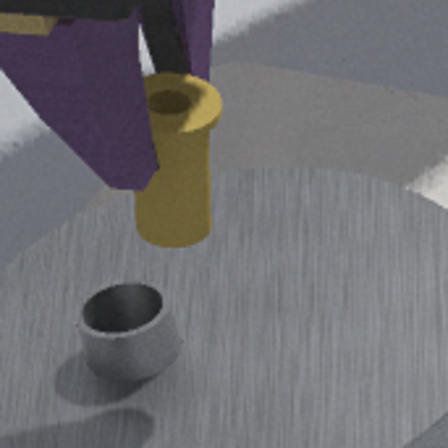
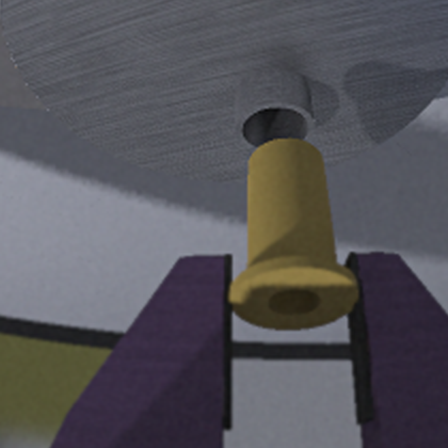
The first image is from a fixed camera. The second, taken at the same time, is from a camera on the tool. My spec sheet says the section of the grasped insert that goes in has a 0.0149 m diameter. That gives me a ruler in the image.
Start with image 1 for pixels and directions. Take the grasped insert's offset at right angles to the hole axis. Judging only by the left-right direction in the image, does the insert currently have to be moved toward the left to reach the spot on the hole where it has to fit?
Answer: Yes

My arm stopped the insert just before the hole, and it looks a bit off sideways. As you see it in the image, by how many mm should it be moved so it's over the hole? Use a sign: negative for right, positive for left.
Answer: +14.0 mm

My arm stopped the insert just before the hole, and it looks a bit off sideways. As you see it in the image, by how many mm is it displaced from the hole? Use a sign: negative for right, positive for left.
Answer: -14.0 mm

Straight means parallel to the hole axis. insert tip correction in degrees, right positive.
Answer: 9

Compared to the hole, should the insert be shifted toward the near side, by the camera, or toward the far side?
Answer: Toward the far side, 7.7 mm.

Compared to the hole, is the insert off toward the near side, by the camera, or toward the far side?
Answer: Toward the near side, 7.7 mm.

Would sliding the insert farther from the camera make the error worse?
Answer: No
